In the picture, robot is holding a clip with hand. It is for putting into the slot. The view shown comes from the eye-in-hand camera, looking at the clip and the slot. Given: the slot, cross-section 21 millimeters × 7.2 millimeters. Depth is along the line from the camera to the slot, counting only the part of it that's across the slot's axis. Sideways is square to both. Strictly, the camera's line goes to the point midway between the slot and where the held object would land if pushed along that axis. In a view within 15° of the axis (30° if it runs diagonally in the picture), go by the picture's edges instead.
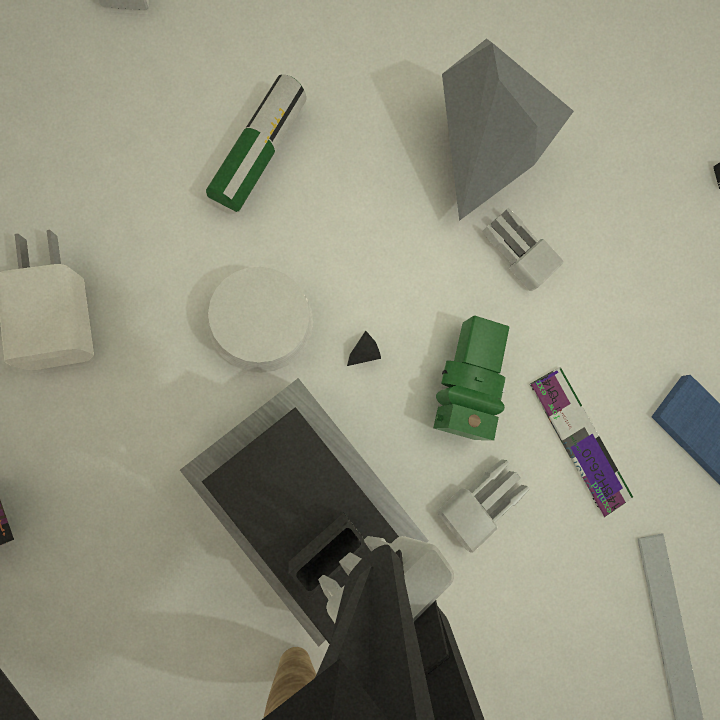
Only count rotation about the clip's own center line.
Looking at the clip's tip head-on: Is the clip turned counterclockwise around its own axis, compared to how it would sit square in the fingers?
Yes
